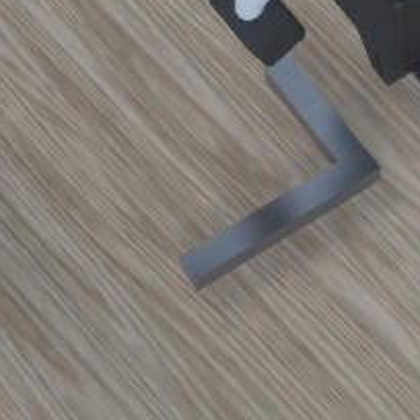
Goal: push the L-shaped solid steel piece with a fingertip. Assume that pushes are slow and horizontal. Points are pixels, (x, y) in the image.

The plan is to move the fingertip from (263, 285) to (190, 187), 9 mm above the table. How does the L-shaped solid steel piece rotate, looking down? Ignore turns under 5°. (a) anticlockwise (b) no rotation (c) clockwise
c
